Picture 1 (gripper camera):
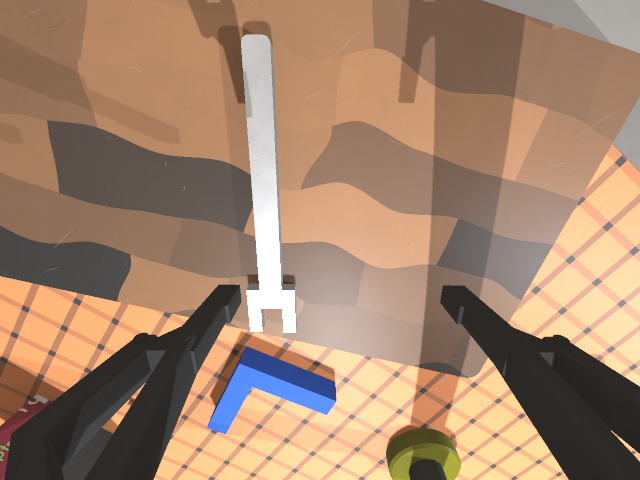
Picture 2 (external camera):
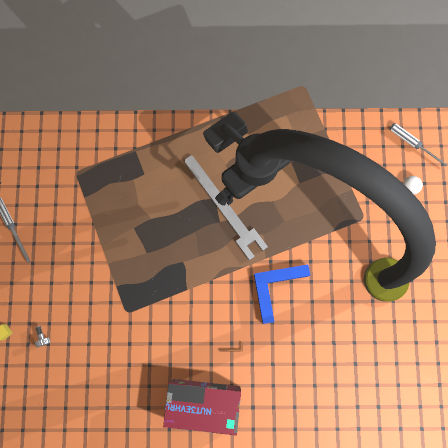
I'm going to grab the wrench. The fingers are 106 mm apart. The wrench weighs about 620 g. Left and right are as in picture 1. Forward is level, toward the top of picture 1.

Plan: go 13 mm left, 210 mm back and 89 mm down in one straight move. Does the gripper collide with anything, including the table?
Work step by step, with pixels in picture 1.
Path of the gripper's tip: (340, 293) to (318, 419)
Height above the table: 117 mm to 28 mm
Nothing is in the way.
Answer: No.
